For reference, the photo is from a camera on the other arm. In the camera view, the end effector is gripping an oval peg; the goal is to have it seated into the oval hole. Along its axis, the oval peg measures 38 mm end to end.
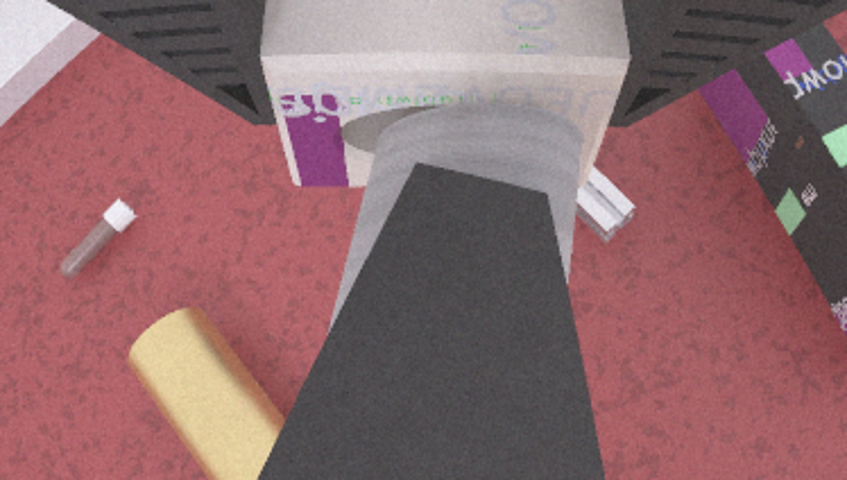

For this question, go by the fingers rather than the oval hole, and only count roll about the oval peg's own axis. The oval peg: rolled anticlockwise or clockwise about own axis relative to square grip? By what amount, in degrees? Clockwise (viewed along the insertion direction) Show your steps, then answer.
Across its leading end, its midline runs from (382, 150) to (580, 133)
Square in the fingers, that would run from (375, 117) to (578, 166)
So it's rolled about 28° anticlockwise
Answer: 28° anticlockwise

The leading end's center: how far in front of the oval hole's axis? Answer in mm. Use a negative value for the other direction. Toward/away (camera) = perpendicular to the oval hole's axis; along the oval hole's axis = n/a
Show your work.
Leading end at (477, 141), oval hole at (446, 140)
Gap along the axis ≈ 2.2 mm
Pushed straight in, it lands at (477, 126)
Its miss has a component of 13.3 px toward the viewer
Scale that way ≈ 4.15 px/mm
Offset = 13.3 / 4.15 = 3.2 mm
Answer: +3.2

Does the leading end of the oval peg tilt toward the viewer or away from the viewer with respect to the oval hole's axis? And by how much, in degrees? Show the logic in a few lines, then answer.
If it were straight, the oval peg would be seen about 59° from end-on
It's seen about 50° from end-on
Its back end leans 59 - 50 = 9° toward the viewer, so its leading end points away from the viewer
Answer: 9° away

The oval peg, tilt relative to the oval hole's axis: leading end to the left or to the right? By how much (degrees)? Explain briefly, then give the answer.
Leading end at (477, 141)
10 mm back along its center line: (465, 204)
If it were straight, that would be at (480, 212)
The difference has a component of 14.4 px to the left
At about 8.49 px/mm, that's 14.4 / 8.49 = 1.7 mm
Its back end leans asin(1.7 / 10) = 10° that way, so its leading end points to the right
Answer: 10° right

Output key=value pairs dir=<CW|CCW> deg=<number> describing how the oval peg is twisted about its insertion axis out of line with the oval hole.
dir=CCW deg=21

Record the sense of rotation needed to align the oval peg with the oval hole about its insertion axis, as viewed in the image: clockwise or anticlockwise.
clockwise
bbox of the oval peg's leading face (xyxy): [378, 102, 582, 175]
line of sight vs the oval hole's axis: 58°
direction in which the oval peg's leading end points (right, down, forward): [0.18, -0.90, 0.39]
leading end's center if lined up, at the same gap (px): (446, 154)
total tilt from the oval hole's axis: 13°
